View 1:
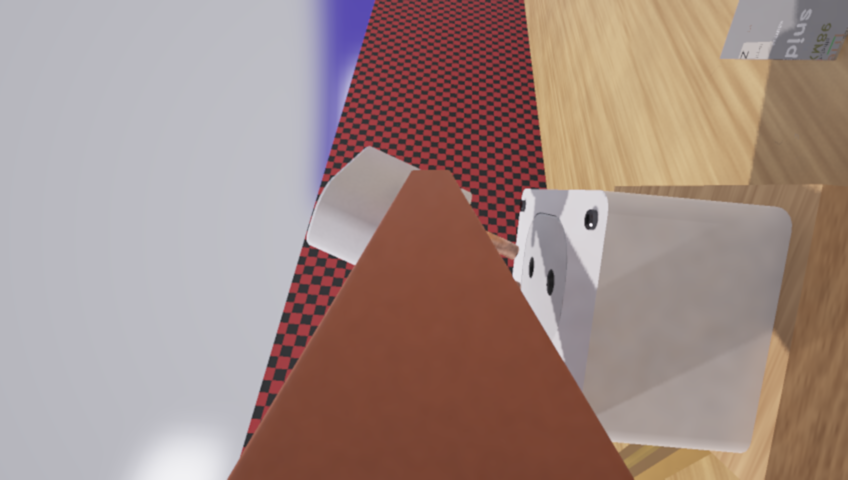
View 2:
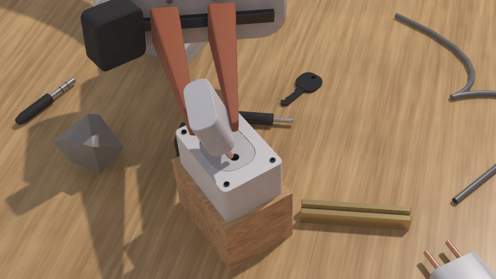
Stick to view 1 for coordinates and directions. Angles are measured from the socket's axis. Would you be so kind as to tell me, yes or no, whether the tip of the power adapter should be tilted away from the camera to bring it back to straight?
No
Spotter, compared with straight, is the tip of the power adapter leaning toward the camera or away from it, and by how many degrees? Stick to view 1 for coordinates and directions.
Away from the camera, 4°
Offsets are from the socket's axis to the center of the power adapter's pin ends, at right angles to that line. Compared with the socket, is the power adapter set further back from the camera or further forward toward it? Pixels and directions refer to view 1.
Further back
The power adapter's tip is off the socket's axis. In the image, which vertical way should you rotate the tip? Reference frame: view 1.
Up
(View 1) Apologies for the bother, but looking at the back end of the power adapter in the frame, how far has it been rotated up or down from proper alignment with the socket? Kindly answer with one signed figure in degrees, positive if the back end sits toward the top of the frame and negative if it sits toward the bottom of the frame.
+19°
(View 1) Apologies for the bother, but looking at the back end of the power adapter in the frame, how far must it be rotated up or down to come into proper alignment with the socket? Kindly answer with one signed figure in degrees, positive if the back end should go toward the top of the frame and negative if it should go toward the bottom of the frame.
-19°
